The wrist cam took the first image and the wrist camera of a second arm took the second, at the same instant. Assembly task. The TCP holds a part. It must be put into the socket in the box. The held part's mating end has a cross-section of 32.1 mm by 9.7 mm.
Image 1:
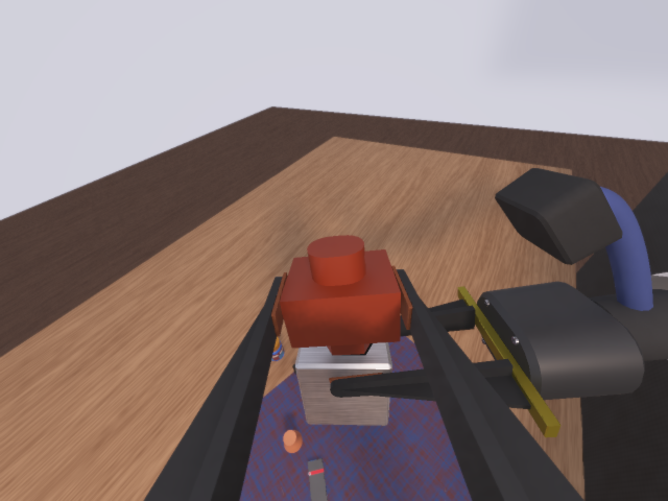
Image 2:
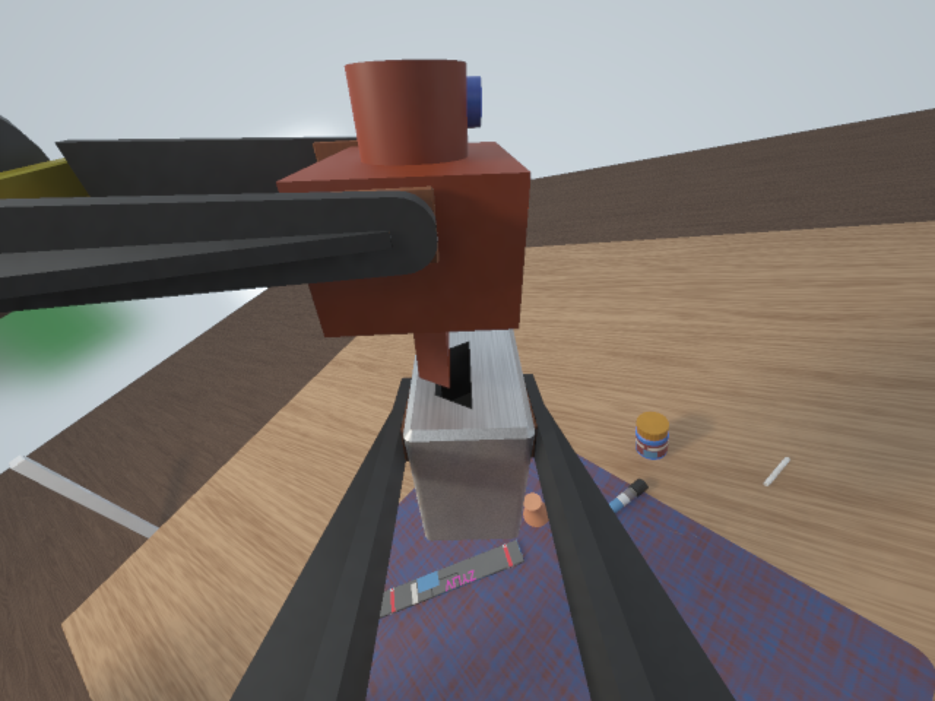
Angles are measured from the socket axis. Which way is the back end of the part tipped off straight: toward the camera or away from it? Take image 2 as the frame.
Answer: The back end is tipped away from the camera.

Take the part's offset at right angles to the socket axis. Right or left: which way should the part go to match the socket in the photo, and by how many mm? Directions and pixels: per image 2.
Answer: Right, 6.0 mm

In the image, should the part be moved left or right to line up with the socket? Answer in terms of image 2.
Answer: Right

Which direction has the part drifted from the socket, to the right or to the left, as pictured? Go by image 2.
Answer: It has drifted to the left.
